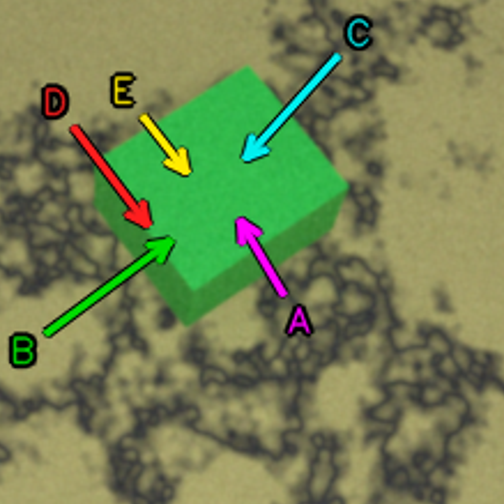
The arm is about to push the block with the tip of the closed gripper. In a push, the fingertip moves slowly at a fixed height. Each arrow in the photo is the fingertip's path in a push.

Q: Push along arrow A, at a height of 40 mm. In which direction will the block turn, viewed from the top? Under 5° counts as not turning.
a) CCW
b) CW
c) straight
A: c
